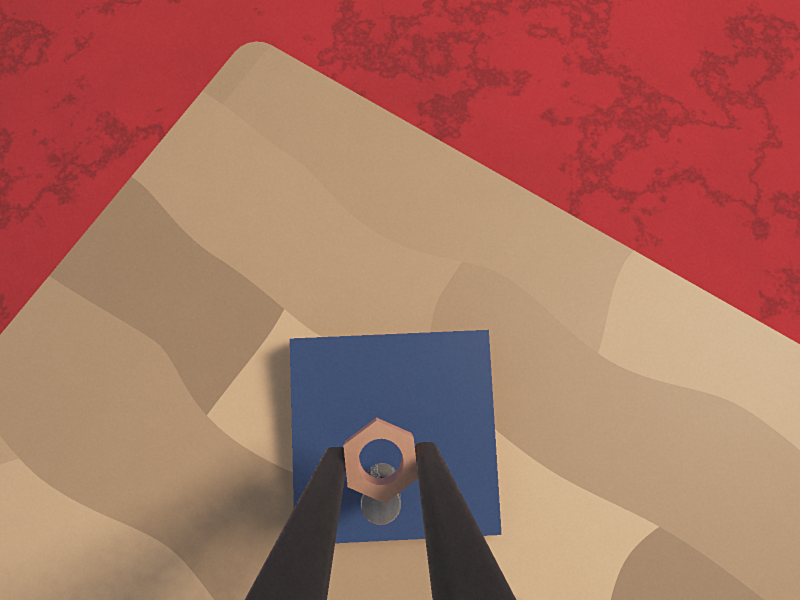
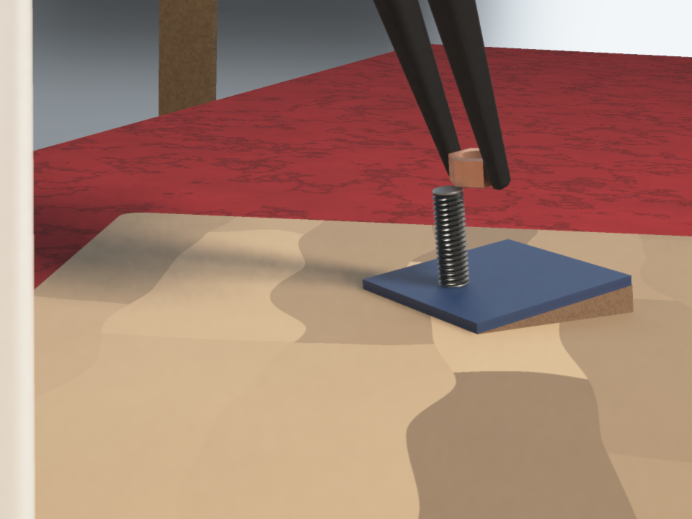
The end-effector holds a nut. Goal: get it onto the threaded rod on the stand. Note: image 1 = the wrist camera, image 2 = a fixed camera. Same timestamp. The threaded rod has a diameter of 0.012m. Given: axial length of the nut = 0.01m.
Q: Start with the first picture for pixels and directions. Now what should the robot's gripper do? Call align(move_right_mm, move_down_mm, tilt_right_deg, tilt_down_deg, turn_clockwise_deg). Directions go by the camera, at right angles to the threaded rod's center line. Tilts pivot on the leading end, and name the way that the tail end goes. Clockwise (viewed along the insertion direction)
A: align(0.1, 13.7, -1, 0, 0)
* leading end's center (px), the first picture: [380, 456]
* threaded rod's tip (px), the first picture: [380, 504]
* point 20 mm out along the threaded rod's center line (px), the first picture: [379, 523]
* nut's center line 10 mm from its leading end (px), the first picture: [380, 461]
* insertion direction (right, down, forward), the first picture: [-0.01, 0.11, 0.99]
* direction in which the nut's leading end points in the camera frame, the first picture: [-0.03, 0.11, 0.99]
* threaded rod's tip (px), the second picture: [447, 189]
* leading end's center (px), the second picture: [477, 181]
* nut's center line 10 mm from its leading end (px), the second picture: [476, 155]
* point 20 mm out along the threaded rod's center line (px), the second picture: [444, 136]
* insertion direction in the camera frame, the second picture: [0.09, 0.95, 0.29]
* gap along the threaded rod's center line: 0 mm
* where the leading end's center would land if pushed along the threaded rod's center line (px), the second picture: [477, 182]
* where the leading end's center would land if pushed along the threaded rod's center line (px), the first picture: [380, 455]
